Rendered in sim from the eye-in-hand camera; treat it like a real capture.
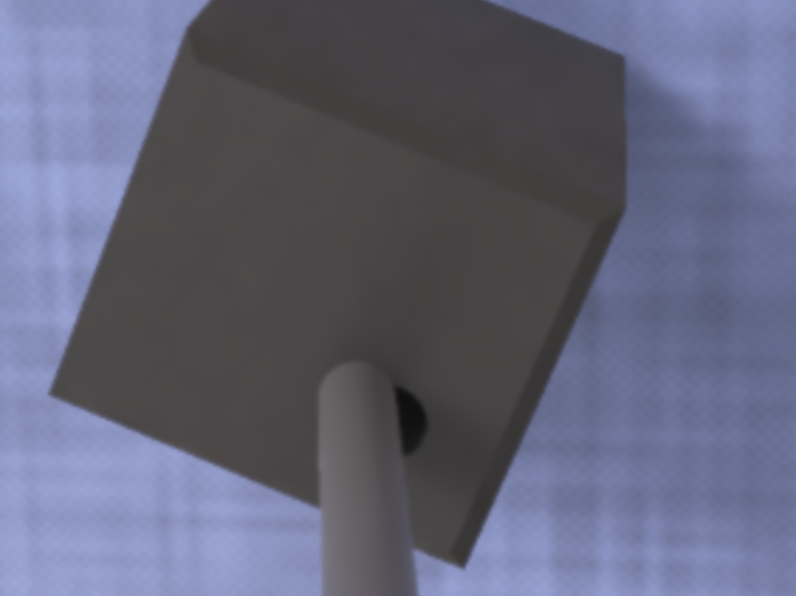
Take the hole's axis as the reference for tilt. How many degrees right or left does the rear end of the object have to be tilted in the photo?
6.5° left.
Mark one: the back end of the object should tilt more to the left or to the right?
left
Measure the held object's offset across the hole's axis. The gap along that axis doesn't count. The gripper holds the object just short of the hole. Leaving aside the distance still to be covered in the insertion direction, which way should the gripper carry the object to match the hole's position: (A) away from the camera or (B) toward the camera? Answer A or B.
A
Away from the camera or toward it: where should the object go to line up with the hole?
Away from it
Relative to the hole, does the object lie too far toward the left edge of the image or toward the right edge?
It lies too far toward the left edge.
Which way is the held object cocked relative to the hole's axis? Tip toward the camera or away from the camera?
Away
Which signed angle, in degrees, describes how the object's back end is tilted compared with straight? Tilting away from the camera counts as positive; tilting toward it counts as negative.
-5.0°
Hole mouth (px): [387, 422]
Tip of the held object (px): [356, 398]
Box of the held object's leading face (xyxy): [318, 361, 394, 434]
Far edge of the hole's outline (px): [377, 458]
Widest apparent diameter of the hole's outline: 81 px
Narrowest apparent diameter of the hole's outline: 74 px
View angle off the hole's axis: 23.0°
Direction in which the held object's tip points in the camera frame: [0.03, -0.18, 0.98]
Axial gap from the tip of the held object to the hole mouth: 0.6 mm
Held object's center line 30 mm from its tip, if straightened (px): [302, 579]
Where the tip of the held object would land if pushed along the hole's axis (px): [357, 395]
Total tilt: 8.3°
